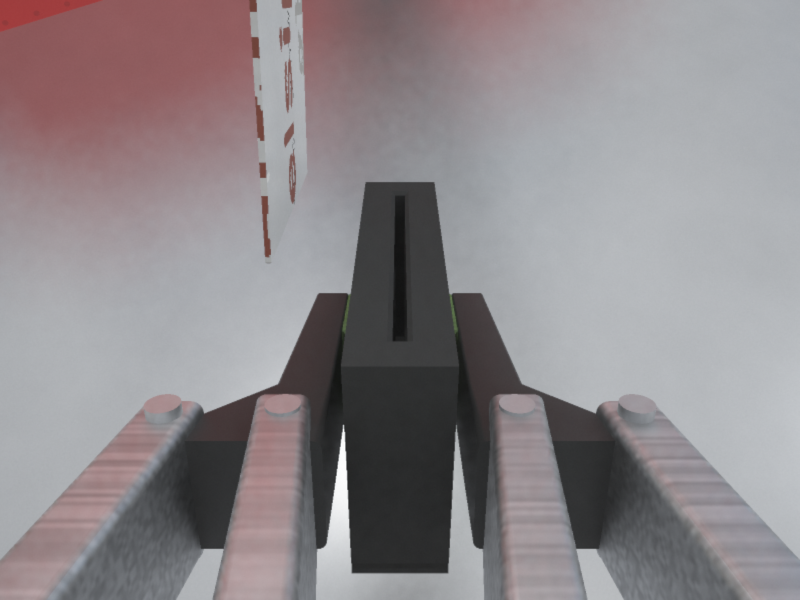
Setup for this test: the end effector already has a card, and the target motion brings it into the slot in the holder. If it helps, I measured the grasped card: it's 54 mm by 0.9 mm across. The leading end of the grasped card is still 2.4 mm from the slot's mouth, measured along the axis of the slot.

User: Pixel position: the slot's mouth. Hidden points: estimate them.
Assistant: (400, 249)

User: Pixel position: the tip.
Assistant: (290, 209)

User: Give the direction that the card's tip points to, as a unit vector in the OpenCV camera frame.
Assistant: [-0.03, 0.91, 0.41]

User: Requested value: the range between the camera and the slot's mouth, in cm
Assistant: 11.2 cm

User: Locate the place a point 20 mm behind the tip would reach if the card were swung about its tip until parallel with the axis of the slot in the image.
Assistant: (281, 96)

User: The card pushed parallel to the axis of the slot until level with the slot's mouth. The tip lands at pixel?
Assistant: (291, 222)

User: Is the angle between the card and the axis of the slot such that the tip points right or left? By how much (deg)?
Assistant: 2° left

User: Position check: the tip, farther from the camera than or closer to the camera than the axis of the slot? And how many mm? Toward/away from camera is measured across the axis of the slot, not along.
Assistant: 14 mm farther

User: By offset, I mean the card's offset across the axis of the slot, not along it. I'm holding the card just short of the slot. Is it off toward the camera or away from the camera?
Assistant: It's off away from the camera.

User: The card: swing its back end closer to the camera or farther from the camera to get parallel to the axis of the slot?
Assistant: closer

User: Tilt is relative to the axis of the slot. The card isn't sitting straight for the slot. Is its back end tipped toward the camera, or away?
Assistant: Away

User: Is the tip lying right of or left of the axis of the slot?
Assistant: left

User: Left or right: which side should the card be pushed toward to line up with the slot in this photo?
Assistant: right

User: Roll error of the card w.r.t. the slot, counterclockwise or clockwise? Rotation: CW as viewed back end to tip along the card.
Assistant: counterclockwise
